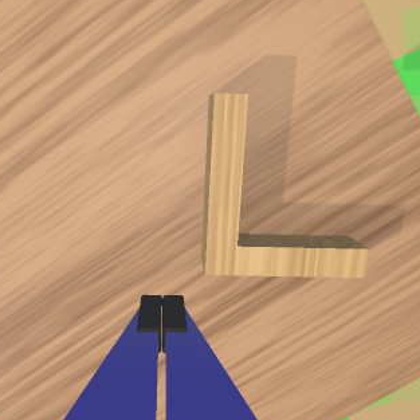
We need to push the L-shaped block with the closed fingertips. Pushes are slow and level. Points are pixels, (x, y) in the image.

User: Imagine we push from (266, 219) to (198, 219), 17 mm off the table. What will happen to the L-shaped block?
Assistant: It slides along with almost no turn.
